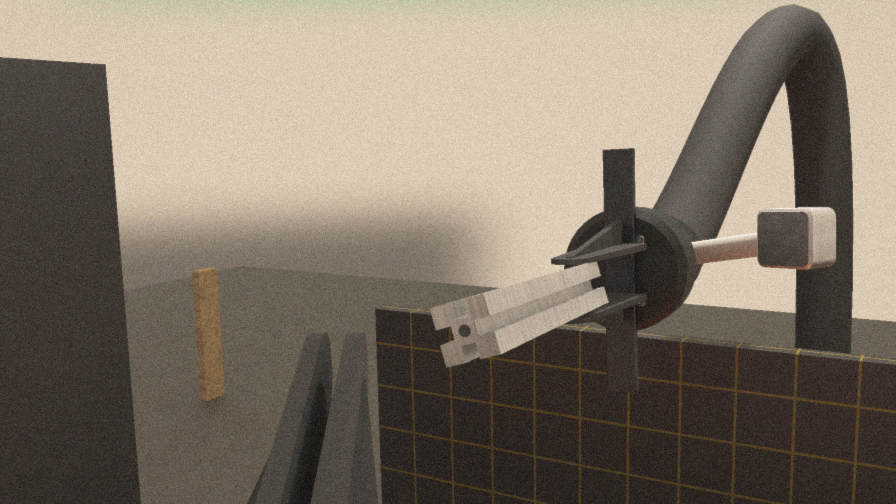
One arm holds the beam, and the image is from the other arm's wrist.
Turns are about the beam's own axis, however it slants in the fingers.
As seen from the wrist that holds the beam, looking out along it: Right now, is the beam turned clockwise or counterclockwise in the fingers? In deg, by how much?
clockwise, 16°

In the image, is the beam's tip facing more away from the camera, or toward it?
toward

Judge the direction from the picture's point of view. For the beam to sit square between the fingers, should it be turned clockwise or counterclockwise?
clockwise

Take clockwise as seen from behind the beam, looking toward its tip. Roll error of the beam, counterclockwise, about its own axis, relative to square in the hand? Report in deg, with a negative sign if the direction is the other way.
-16
